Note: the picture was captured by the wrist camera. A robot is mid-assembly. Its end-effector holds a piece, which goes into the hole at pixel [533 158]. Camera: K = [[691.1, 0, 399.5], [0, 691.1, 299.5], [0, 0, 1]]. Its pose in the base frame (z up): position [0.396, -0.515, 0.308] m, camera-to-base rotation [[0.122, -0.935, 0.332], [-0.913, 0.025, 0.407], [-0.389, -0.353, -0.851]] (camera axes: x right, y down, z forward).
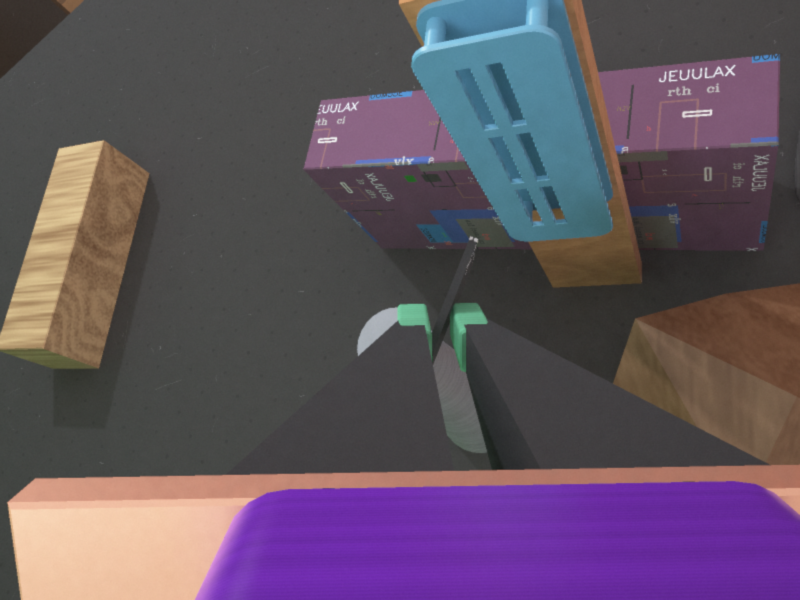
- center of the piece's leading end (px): [471, 252]
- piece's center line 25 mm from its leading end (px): [438, 334]
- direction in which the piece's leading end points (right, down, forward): [0.38, -0.90, 0.22]
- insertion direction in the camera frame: [0.11, -0.93, 0.34]
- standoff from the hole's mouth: 32 mm
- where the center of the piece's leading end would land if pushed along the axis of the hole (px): [479, 152]
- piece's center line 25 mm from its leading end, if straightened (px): [464, 338]
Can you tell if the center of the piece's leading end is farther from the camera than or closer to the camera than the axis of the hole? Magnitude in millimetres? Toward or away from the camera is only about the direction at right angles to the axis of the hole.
closer, 2 mm
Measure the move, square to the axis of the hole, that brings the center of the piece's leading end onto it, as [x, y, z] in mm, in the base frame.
[0.3, -14.4, -6.6]
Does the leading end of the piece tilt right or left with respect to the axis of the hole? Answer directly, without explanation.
right
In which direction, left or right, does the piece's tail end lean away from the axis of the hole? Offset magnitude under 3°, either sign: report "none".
left
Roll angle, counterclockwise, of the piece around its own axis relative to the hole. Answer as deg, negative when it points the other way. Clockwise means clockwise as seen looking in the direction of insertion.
-22
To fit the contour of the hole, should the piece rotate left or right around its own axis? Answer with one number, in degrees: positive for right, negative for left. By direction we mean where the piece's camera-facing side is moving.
-22
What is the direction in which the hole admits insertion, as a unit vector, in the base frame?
[1.00, 0.02, 0.00]
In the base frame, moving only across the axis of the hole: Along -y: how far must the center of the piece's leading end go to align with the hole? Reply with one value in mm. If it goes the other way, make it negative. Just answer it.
14
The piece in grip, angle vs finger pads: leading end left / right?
right
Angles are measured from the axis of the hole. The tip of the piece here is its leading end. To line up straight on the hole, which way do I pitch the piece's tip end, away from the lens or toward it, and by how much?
Away from the lens, 4°
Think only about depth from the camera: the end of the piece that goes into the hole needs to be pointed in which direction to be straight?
Away from the camera
